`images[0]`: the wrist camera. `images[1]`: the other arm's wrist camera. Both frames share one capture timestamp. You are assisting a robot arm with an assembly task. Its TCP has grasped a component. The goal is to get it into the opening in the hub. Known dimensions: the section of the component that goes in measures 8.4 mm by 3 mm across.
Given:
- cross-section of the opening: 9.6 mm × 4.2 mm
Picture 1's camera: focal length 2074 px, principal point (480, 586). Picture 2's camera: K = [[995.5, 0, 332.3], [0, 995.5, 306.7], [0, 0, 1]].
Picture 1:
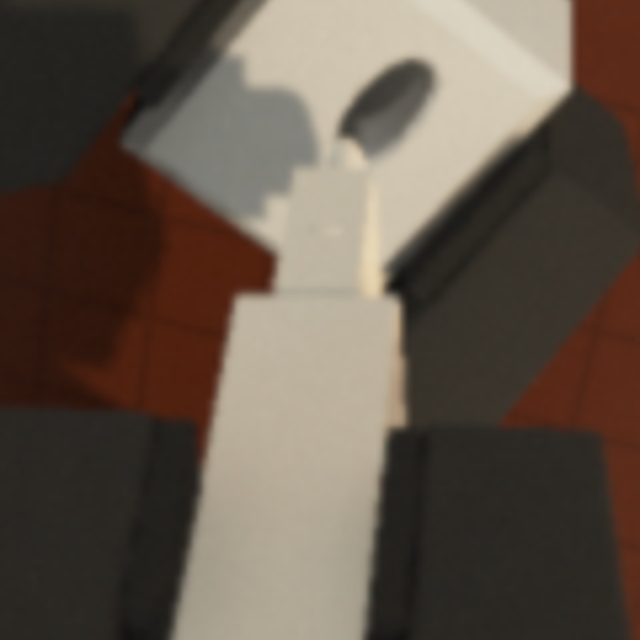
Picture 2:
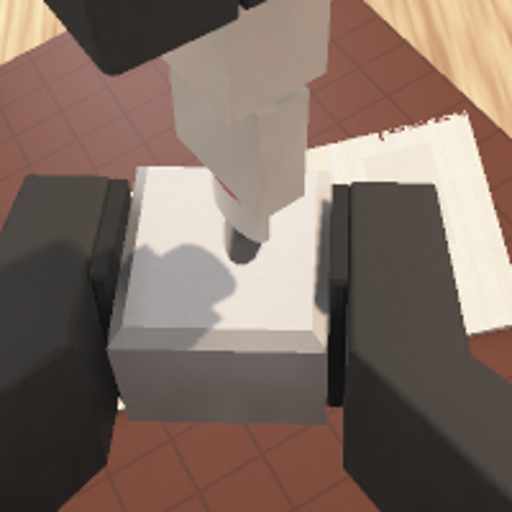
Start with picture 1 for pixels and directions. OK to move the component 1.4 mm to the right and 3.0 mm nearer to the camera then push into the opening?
Not yet. Tilt the component's rear end 3 deg nearer to the camera, pivoting on its tip. Turn it 41 deg clockwise, as seen from its rear end. Then make that move, and push it straight in.

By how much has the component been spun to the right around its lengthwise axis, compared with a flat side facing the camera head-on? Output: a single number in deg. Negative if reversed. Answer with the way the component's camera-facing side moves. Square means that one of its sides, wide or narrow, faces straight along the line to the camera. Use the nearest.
-10
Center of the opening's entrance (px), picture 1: (381, 115)
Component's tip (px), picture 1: (348, 189)
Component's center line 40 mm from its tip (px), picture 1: (294, 596)
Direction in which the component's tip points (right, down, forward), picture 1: [0.03, -0.68, 0.73]
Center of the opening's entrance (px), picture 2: (243, 225)
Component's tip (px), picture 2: (241, 215)
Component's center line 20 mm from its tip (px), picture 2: (235, 61)
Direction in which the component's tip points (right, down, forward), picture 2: [-0.06, 0.54, 0.84]
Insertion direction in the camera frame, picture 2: [-0.02, 0.58, 0.82]
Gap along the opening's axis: 5.5 mm
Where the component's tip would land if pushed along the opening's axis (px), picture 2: (244, 251)
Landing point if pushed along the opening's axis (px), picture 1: (355, 151)

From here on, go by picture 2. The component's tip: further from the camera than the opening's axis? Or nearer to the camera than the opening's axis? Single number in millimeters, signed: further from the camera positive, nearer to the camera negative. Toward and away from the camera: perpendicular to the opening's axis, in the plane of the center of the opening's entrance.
-3.3
